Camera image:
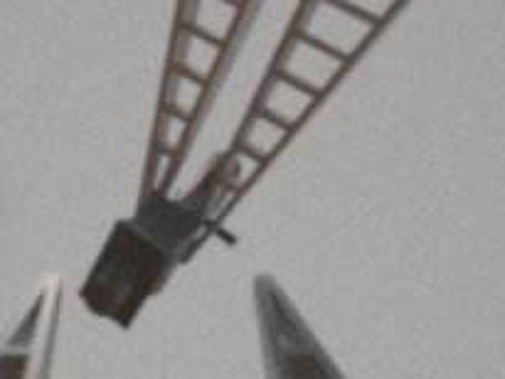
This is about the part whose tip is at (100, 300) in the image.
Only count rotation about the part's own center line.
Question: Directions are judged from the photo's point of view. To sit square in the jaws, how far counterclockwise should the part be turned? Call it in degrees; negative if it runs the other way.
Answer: 7
